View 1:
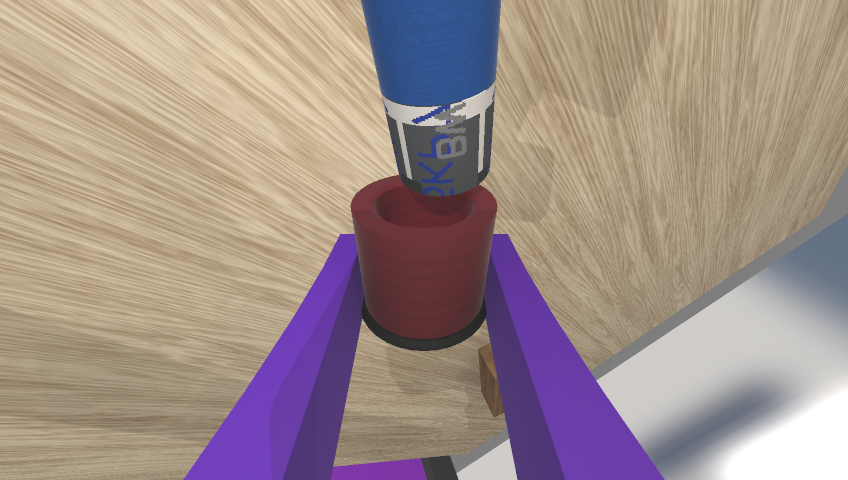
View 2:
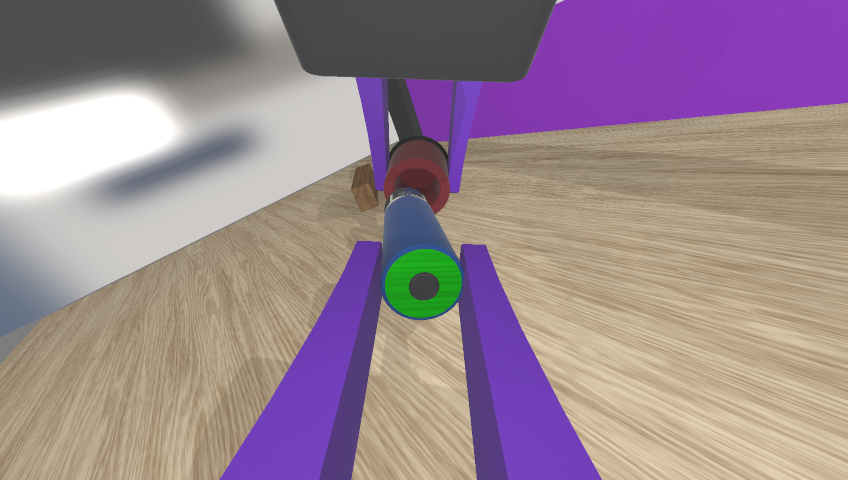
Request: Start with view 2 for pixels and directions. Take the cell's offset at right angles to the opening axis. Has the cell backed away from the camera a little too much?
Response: Yes
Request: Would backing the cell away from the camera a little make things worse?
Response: Yes
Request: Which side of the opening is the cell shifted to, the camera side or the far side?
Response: The far side, 7.0 mm.
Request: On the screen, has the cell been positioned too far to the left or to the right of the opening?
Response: It has been positioned too far to the left.
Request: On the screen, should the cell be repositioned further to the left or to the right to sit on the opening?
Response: It should be repositioned further to the right.
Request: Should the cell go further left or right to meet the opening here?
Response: right
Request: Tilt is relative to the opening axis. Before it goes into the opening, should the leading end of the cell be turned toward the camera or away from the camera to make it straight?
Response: toward
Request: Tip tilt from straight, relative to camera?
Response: 16° away from the camera.
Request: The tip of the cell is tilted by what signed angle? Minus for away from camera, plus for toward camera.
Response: -16°
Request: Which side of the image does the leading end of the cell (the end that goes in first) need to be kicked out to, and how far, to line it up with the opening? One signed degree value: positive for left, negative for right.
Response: -5°
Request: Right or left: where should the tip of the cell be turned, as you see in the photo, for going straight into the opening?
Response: right
